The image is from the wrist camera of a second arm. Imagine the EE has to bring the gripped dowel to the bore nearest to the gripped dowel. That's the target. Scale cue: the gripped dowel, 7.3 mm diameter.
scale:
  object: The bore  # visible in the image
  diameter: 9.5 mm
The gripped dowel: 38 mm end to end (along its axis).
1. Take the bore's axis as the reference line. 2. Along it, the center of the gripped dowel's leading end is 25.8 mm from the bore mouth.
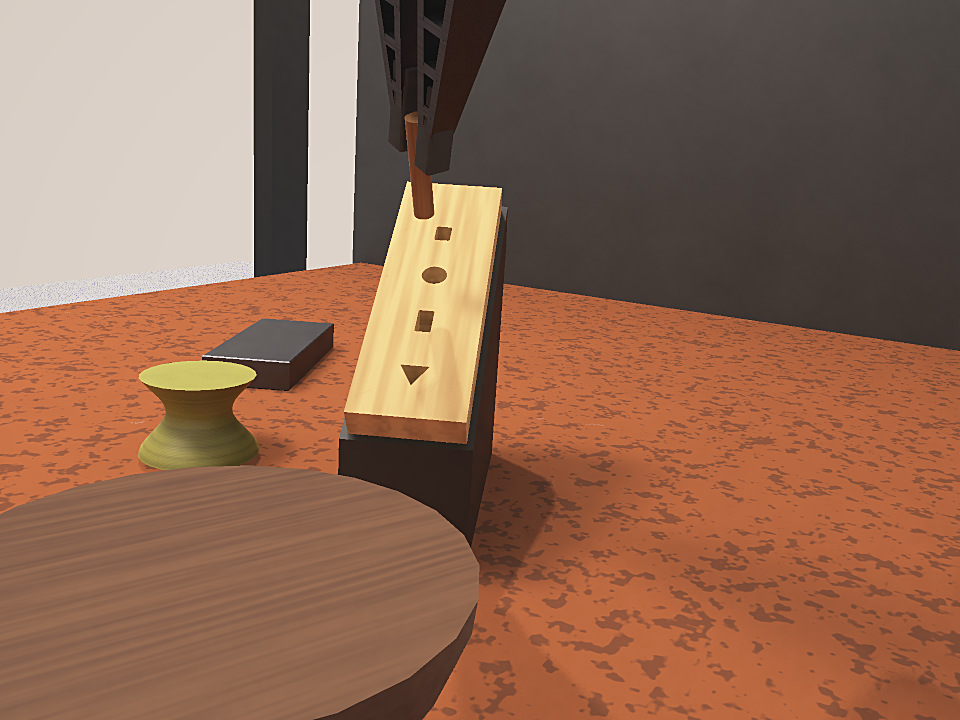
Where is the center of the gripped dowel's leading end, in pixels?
(424, 213)
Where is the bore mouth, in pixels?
(434, 275)
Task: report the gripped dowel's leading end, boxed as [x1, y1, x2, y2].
[413, 207, 434, 219]
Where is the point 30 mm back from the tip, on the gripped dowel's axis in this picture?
(417, 138)
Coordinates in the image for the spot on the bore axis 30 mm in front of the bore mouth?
(431, 210)
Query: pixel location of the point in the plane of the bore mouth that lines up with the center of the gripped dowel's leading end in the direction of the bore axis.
(427, 268)
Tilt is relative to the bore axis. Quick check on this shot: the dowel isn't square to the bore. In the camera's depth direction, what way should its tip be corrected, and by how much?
Away from the camera, 3°
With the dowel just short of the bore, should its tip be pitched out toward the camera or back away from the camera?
Back away from the camera
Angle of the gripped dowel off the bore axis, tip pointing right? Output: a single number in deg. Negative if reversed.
1
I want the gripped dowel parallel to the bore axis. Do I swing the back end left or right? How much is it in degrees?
right, 1 degree
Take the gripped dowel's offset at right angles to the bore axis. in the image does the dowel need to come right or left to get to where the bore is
right
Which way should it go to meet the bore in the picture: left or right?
Right
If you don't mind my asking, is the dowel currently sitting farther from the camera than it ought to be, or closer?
farther
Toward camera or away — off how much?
3.9 mm away from the camera.
